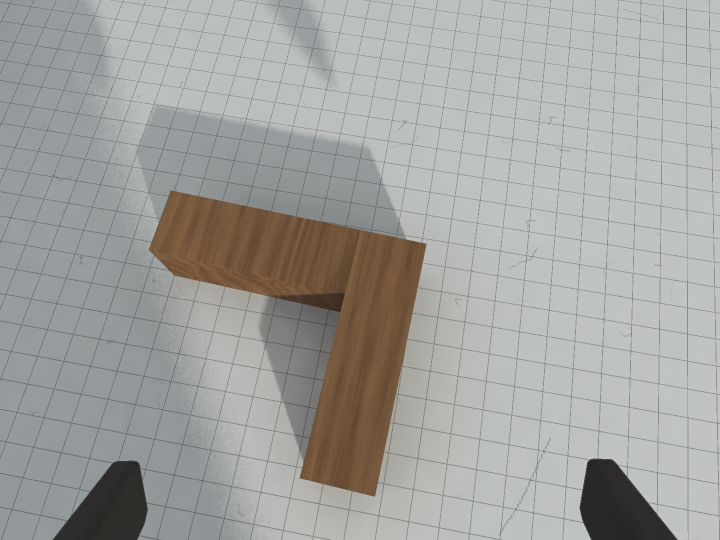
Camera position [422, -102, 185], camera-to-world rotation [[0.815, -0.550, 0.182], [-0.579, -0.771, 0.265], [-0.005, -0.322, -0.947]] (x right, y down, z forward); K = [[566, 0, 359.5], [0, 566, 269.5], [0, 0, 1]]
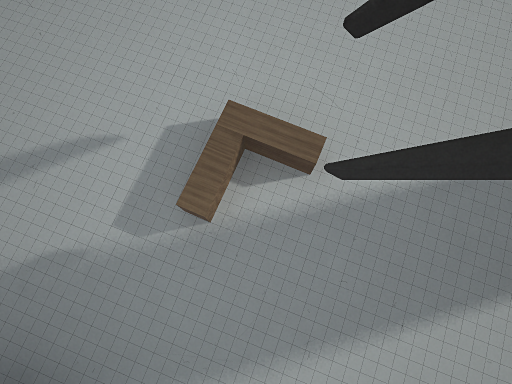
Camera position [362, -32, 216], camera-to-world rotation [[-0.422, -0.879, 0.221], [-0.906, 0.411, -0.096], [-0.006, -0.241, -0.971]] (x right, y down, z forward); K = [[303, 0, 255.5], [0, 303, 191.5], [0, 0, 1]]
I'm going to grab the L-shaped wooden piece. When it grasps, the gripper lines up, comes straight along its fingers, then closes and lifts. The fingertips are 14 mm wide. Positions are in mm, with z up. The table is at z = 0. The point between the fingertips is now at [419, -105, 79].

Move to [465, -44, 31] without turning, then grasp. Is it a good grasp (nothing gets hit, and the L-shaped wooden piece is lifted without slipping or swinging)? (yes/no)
no

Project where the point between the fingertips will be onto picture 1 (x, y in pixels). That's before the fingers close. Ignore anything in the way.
[366, 205]

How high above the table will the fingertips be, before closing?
31 mm
